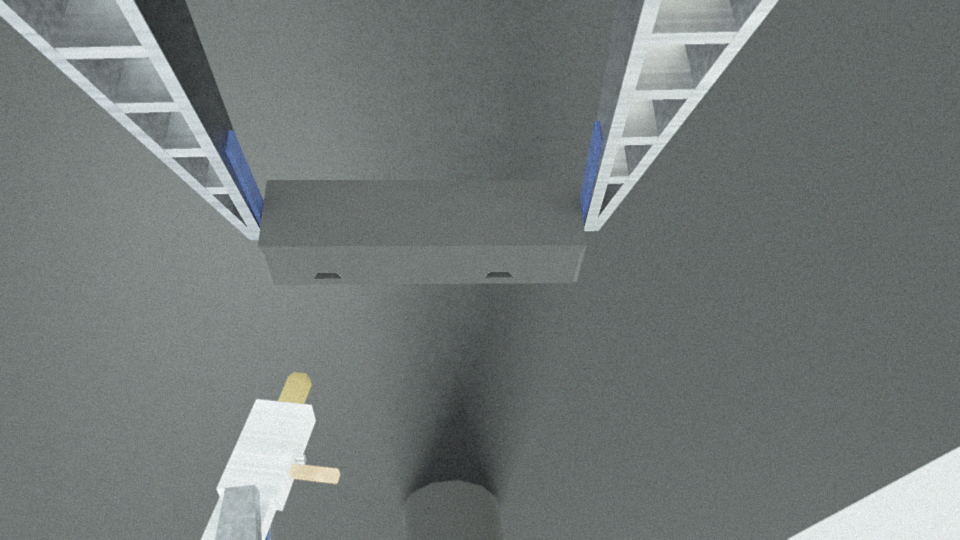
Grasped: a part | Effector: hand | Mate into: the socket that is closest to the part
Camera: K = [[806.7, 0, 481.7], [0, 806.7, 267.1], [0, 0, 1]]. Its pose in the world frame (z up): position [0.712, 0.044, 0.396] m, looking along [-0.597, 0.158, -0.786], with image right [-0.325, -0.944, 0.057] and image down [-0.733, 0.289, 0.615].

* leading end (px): (300, 374)
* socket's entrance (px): (327, 276)
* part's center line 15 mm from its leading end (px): (278, 429)
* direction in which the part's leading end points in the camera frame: [0.15, -0.67, 0.73]
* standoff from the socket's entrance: 26 mm
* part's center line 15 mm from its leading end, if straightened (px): (294, 439)
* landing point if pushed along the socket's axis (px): (309, 275)
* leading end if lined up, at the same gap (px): (319, 375)

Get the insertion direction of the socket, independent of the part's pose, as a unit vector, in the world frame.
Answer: [0.31, -0.12, -0.94]

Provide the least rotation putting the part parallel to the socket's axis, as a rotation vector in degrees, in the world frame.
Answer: [5, -17, 4]

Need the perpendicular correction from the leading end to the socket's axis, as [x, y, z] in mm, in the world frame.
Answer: [-1.8, -3.8, -0.1]

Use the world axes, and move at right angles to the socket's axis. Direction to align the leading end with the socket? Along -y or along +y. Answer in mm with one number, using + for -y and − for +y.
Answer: 4

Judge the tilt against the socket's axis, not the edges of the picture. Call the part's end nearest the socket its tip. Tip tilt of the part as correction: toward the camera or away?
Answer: As correction, the tip should be tilted 12.6° toward the camera.

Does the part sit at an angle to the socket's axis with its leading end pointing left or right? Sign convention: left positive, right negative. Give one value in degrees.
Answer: -13.4

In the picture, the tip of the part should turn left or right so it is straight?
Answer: left
